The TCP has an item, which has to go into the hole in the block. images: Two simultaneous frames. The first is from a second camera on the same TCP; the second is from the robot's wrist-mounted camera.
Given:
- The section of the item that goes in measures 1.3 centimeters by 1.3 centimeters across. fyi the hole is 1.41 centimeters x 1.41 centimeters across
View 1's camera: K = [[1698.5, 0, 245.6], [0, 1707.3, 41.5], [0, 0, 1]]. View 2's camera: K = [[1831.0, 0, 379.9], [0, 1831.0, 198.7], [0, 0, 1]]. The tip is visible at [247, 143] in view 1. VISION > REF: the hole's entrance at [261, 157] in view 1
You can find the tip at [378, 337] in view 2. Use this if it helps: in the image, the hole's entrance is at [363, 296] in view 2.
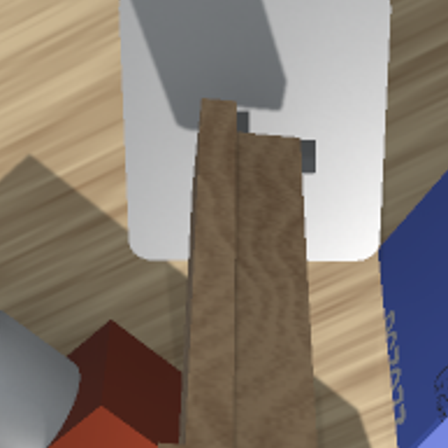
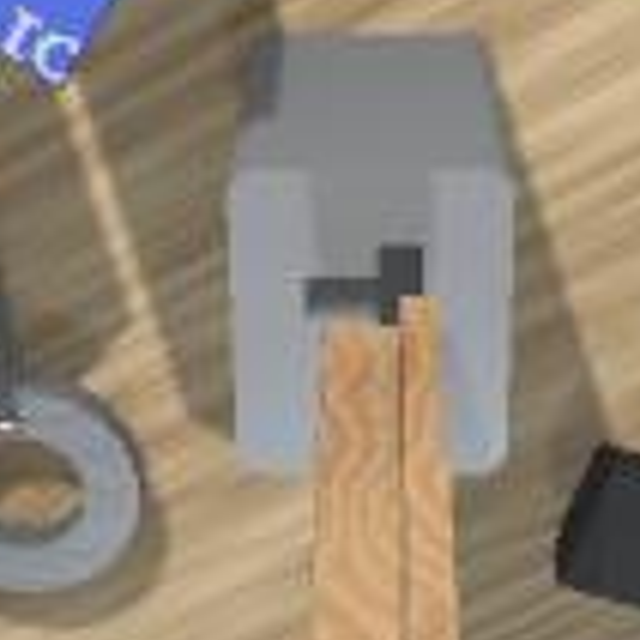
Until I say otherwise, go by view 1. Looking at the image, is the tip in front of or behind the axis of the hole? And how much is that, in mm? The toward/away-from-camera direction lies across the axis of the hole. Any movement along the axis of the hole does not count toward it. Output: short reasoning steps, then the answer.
View 1: tip at [247, 143], hole at [261, 157]
View 2: tip at [378, 337], hole at [363, 296]
Let g be the gap along the axis, d the offset away from view 1's camera, and s the offset to the right in view 1
s ≈ -1.8 mm
In view 1 it looks -1.7 mm out along the axis: 0.56 g + 0.83 d + 0.01 s = -1.7
In view 2 it looks 4.8 mm out along the axis: 0.47 g - 0.88 d + 0.01 s = 4.8
Solving: g = 2.9 mm, d = -4.0 mm
So: 4.0 mm in front
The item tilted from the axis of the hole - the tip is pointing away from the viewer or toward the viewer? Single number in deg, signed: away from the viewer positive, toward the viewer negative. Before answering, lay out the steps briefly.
If it were straight, the item would be seen about 34° from end-on
It's seen about 31° from end-on
Its back end leans 34 - 31 = 3° toward the viewer, so its tip points away from the viewer
So: 3
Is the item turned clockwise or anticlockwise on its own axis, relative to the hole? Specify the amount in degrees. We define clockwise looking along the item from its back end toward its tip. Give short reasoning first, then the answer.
Across its tip, its midline runs from [203, 139] to [292, 147]
Matched to the hole, that would run from [203, 143] to [292, 143]
So it's rolled about 6° clockwise
So: 6° clockwise
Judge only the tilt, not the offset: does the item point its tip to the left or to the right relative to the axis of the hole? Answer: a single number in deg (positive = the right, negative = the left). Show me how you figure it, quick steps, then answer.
Tip at [247, 143]
50 mm back along its center line: [248, 400]
If it were straight, that would be at [245, 416]
The difference has a component of 3.0 px to the right
At about 9.84 px/mm, that's 3.0 / 9.84 = 0.3 mm
Its back end leans asin(0.3 / 50) = 0° that way
So: 0
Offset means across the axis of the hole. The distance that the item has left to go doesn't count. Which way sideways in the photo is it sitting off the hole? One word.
left
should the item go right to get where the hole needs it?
yes
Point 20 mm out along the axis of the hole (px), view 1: [261, 251]
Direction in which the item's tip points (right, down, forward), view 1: [0.00, -0.46, 0.89]
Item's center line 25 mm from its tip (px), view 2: [378, 461]
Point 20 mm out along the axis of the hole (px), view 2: [363, 383]
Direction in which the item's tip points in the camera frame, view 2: [0.00, -0.46, 0.89]
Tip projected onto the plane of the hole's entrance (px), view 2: [378, 325]
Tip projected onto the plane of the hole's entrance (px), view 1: [247, 131]
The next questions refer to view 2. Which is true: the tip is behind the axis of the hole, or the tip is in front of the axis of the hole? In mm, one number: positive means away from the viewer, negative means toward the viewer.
3.9
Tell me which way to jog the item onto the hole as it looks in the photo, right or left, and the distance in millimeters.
Left, 1.8 millimeters
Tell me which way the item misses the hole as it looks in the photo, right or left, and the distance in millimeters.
Right, 1.8 millimeters
